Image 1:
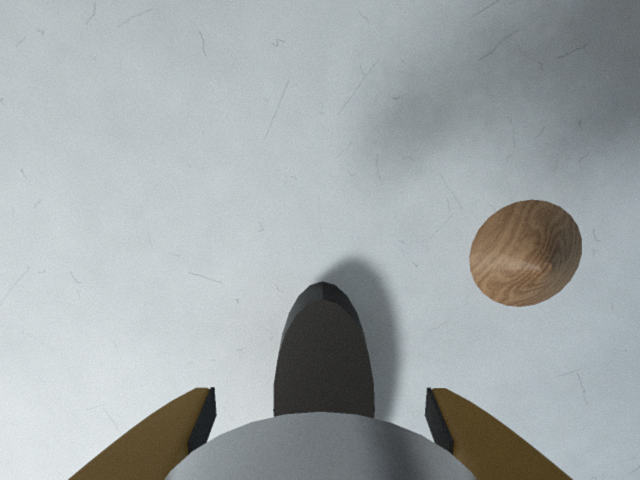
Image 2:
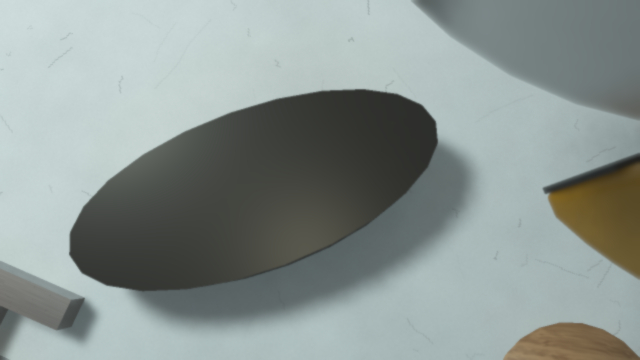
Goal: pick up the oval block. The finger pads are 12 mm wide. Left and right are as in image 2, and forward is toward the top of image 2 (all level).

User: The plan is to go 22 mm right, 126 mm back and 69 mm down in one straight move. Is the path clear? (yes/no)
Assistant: yes
